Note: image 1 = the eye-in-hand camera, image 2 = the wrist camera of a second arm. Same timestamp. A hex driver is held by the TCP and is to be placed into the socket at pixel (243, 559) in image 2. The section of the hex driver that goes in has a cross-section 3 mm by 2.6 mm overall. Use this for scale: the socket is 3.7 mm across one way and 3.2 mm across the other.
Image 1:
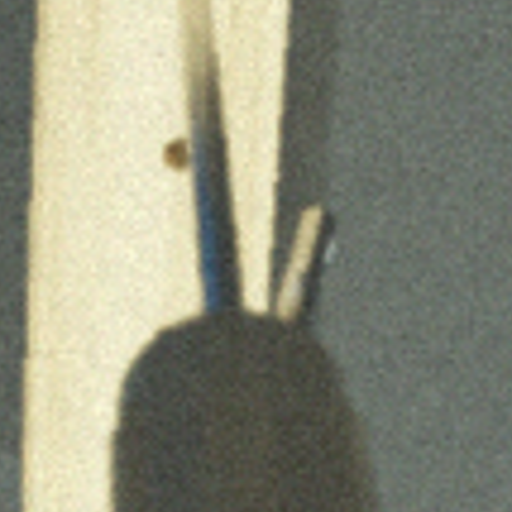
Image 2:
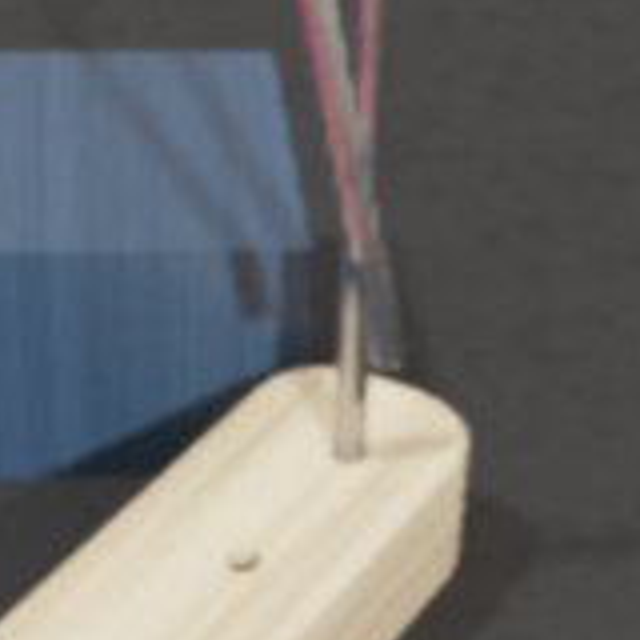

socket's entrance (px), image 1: [179, 155]
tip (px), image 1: [320, 221]
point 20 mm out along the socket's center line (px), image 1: [186, 253]
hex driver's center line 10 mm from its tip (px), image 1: [303, 287]
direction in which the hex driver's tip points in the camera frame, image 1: [0.32, -0.48, 0.82]
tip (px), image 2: [388, 360]
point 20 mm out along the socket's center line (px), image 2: [246, 360]
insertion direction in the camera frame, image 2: [-0.05, 0.78, 0.62]
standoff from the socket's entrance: 21.4 mm
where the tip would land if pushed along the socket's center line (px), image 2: [374, 574]
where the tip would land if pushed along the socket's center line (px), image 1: [301, 117]
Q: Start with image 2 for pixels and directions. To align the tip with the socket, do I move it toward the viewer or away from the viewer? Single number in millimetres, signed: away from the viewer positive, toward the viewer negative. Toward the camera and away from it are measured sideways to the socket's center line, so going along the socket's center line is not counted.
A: 1.3
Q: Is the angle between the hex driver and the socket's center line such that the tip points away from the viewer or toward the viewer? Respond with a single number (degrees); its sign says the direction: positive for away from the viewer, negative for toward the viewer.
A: 0.5
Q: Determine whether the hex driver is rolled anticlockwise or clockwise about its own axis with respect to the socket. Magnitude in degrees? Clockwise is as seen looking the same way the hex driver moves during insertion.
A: Can't tell exactly from this view: somewhere between 31.0 degrees clockwise and 5.0 degrees anticlockwise. I'd look again from closer, or from another side.
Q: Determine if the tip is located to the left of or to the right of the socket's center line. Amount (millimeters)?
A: right, 11.2 mm
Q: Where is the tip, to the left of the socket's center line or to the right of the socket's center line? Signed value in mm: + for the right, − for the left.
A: 11.2
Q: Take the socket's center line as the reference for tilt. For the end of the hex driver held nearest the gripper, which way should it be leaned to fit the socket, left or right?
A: right
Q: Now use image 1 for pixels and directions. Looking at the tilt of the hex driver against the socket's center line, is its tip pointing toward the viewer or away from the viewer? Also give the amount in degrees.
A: toward, 4.7 degrees
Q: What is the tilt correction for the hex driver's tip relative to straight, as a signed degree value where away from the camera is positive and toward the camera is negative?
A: +4.7°
